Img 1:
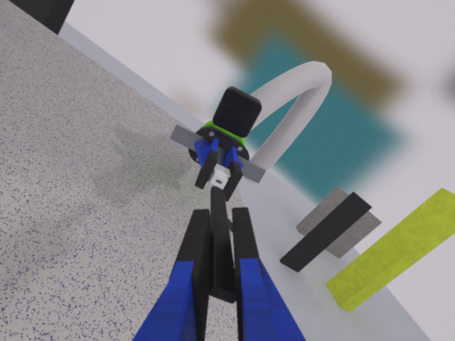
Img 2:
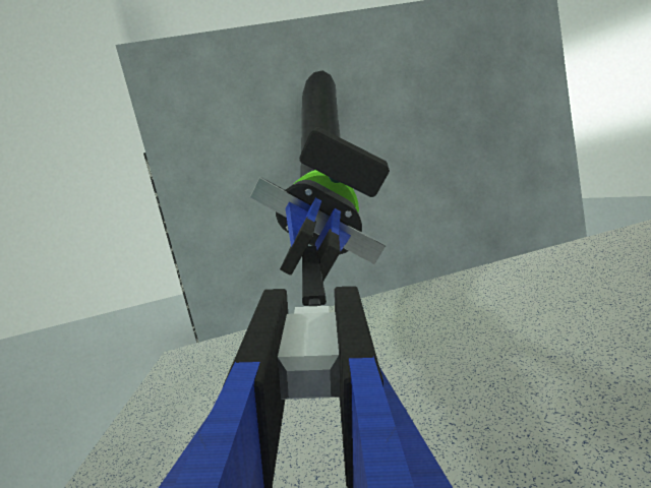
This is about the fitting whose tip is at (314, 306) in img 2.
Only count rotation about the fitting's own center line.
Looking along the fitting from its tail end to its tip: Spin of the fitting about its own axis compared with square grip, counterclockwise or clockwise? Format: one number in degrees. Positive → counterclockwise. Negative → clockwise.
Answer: -31
